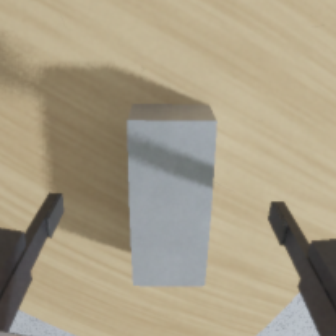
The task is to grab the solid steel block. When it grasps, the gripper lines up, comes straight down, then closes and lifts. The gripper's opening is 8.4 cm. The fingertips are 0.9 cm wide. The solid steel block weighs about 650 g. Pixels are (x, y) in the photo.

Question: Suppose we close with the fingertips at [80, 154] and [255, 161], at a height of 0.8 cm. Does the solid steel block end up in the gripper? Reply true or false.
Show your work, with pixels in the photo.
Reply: Way in: clear.
The fingers overlap it by 1.9 cm from their tips.
Width at the pads: 3.6 cm
Once gripped, the pads press on it head-on.
Weight: about 650 g
Center of mass: [170, 200], 1.9 cm horizontally from the middle of where it's gripped
The pads can hold that.
Answer: true
